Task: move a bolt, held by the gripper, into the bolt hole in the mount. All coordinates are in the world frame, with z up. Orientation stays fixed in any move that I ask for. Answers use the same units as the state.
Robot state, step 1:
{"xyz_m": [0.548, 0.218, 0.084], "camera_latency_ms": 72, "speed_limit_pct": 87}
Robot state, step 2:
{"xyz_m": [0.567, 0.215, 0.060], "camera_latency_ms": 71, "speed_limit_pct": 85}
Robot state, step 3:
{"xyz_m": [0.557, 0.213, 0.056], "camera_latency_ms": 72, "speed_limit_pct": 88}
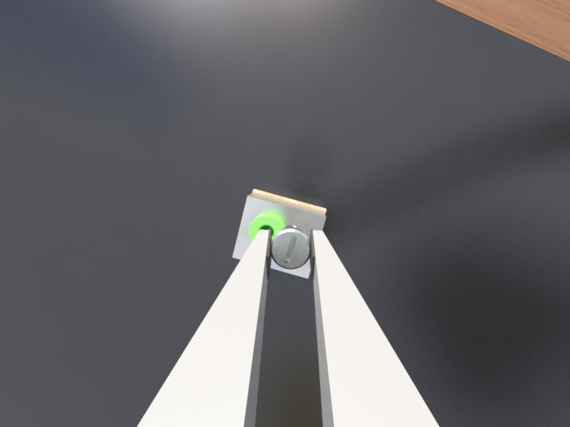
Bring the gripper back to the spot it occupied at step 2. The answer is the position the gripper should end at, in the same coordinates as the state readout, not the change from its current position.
[0.567, 0.215, 0.060]
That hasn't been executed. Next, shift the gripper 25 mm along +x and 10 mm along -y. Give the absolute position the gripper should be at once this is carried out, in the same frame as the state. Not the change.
[0.582, 0.203, 0.056]
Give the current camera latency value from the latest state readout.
72 ms
